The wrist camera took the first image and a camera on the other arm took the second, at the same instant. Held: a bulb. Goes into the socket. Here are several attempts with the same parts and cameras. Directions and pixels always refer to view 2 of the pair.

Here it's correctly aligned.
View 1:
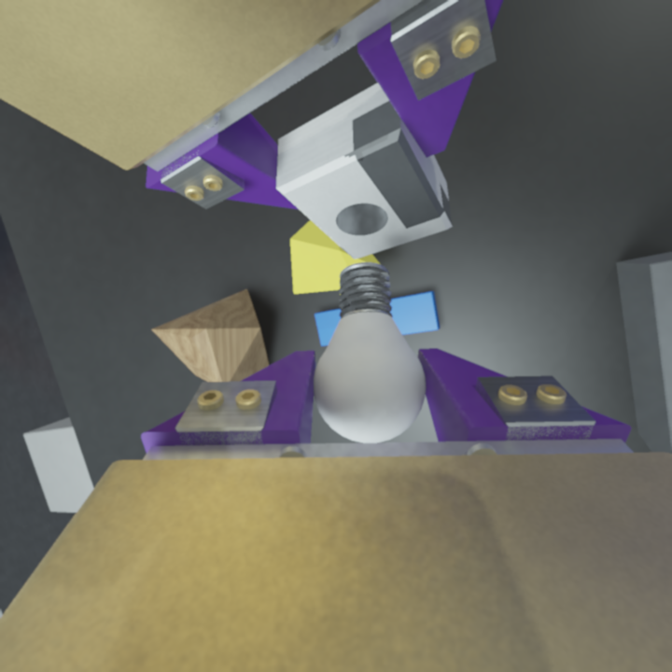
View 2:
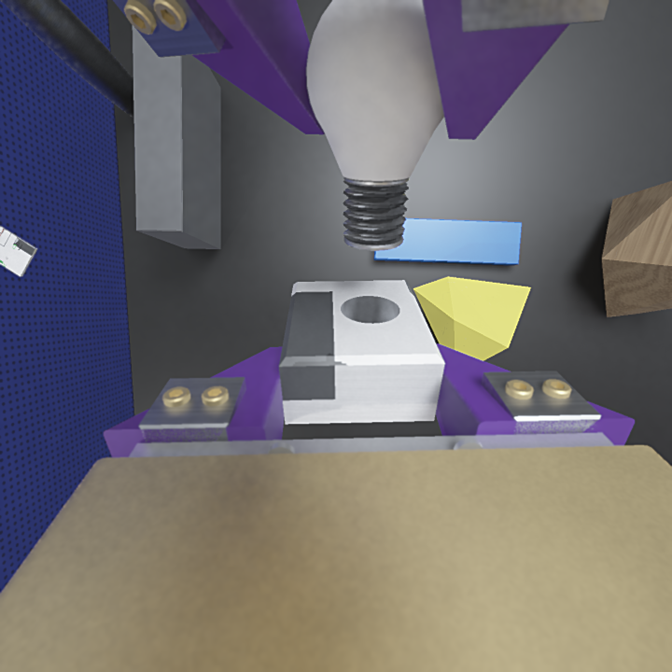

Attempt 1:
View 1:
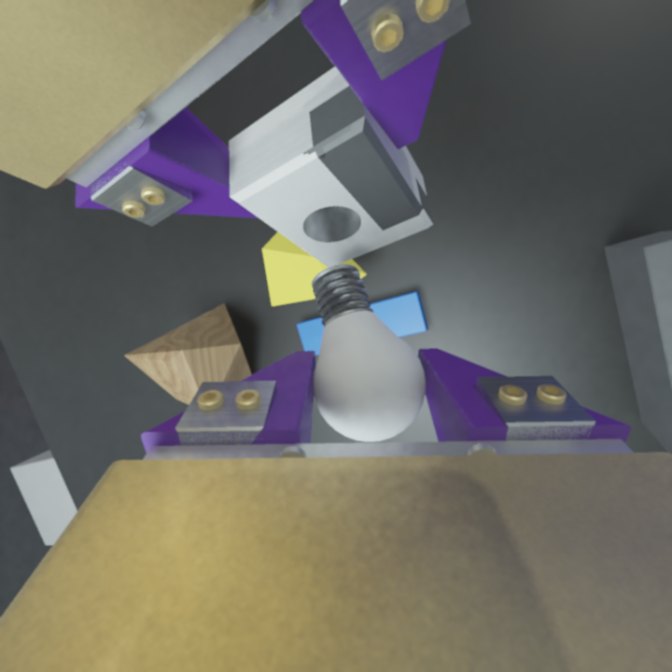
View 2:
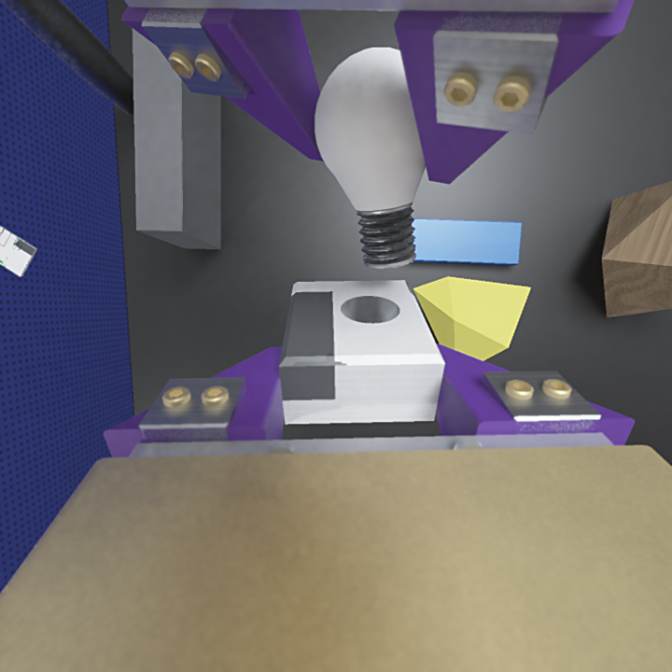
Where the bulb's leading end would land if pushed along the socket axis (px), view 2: (387, 294)

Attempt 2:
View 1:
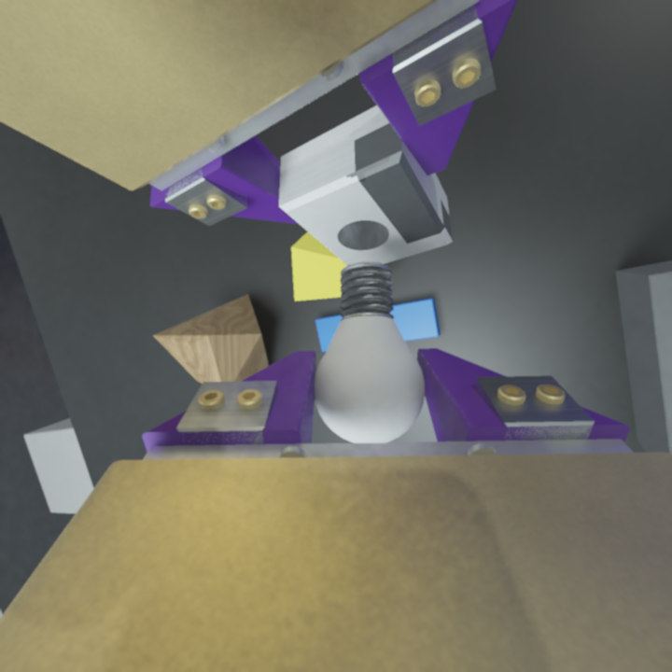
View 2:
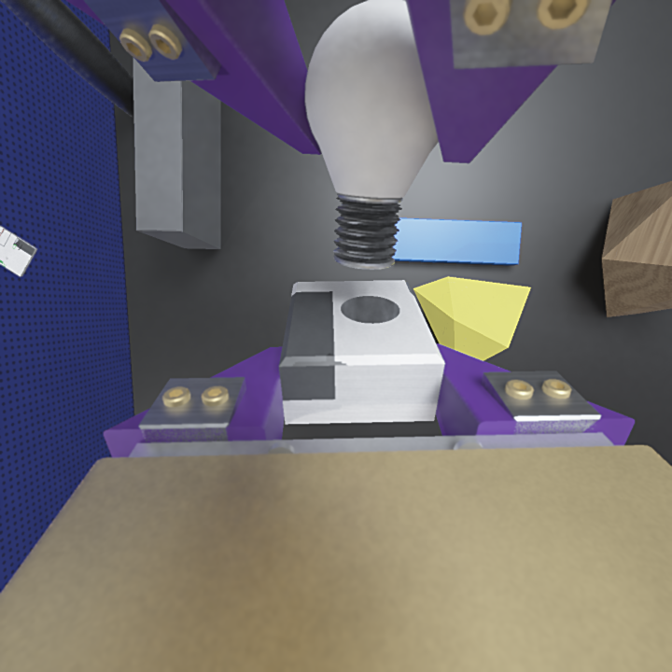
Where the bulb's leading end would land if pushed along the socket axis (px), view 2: (361, 317)
